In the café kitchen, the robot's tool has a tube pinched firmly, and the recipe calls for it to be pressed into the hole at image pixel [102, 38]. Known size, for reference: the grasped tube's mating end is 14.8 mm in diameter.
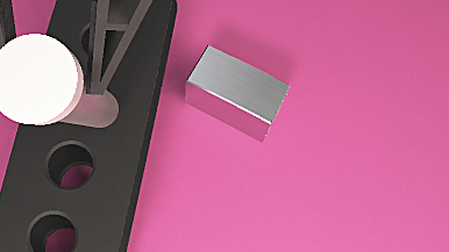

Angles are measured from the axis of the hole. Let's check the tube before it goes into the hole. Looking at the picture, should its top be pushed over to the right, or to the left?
Right
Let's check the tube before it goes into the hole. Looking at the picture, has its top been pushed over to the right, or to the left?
Left
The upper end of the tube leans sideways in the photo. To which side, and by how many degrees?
Left, 5°
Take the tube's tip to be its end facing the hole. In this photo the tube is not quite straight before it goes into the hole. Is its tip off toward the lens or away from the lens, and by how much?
Away from the lens, 21°
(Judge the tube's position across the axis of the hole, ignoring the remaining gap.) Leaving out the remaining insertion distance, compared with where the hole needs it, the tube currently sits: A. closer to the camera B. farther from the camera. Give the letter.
A
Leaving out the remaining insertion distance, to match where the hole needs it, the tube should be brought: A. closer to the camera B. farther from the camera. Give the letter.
B
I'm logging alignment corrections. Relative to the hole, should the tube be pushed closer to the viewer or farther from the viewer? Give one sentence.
It should be pushed farther from the viewer.
